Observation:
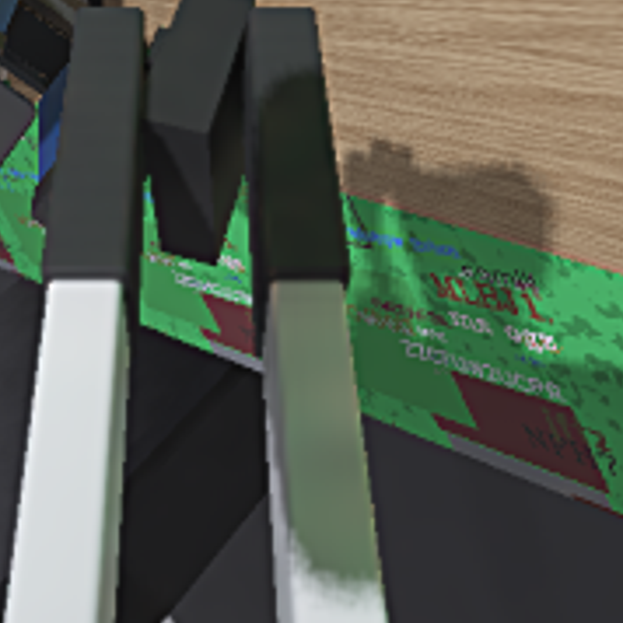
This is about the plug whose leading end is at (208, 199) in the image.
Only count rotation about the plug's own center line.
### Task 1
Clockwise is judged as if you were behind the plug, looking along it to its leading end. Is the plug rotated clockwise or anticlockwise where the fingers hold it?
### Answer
clockwise

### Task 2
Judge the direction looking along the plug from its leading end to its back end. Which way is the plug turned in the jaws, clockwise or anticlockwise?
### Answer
anticlockwise

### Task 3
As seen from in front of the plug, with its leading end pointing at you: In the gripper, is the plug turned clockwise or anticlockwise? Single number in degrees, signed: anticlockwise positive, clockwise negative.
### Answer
17

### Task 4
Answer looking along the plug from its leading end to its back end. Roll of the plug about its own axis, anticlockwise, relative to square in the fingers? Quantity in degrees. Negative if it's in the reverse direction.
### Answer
17
